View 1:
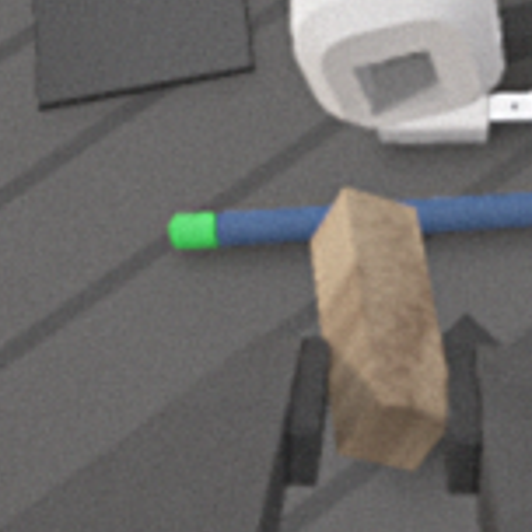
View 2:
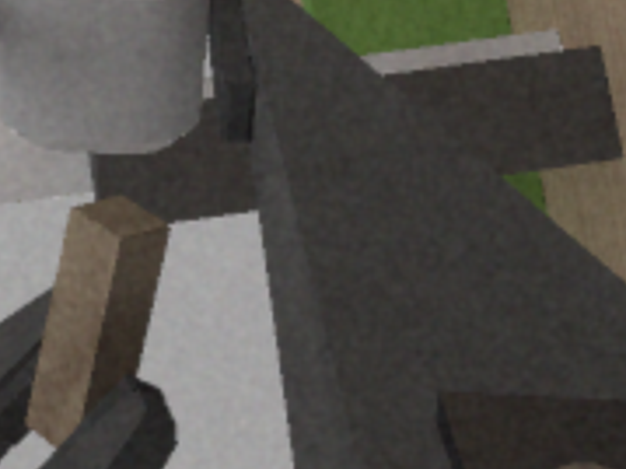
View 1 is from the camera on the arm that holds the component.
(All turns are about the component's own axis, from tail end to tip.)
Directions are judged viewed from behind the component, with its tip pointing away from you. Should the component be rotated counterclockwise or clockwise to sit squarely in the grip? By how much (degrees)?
counterclockwise, 25°
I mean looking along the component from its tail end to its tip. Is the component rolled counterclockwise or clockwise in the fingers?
clockwise
